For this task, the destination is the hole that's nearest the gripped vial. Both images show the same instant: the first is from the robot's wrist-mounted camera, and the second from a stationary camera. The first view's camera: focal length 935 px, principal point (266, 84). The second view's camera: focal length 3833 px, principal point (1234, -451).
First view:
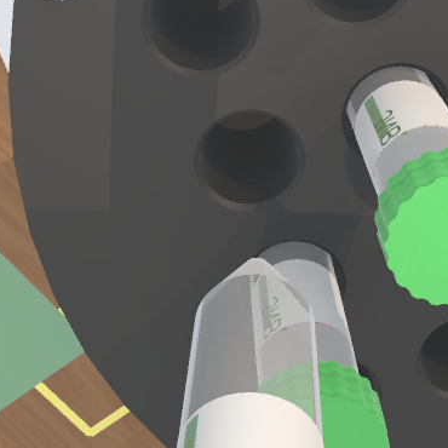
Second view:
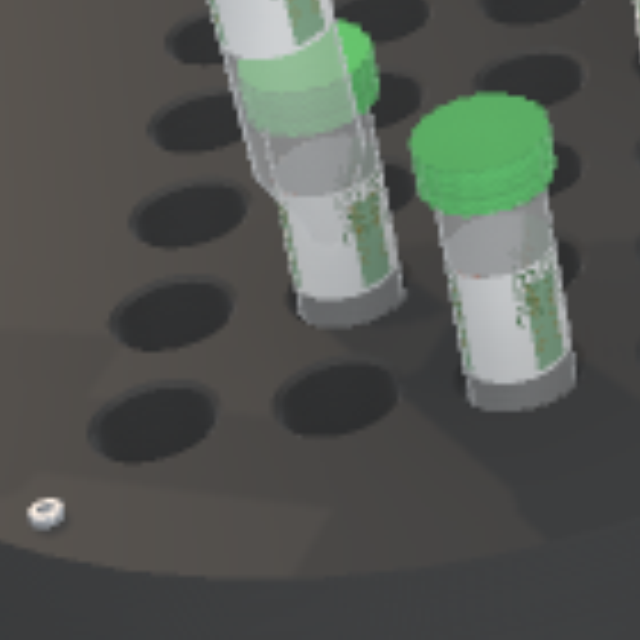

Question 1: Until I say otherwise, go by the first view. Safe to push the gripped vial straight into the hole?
No. Swing the gripped vial's tail end 4° right, pivoting on its tip. Move the gripped vial 0.001 m right and 0.004 m towards the camera. Then slide it straight in.
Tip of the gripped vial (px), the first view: (256, 269)
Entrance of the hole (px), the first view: (249, 161)
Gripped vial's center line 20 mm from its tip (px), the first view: (254, 343)
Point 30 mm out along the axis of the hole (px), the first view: (258, 239)
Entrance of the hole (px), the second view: (338, 395)
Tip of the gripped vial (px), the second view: (329, 235)
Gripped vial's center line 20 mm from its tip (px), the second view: (304, 137)
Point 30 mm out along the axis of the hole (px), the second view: (308, 246)
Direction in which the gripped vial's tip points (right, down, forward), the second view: [0.08, 0.87, 0.49]
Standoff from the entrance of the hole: 0.032 m
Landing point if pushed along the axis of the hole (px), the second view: (361, 397)
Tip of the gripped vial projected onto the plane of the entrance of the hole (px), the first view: (248, 180)

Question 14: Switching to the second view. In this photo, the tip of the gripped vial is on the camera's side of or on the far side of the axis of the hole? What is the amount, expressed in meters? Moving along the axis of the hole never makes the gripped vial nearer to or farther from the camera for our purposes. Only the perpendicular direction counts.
0.002 m to the camera's side

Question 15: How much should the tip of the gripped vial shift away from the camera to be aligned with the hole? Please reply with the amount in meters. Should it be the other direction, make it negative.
0.002
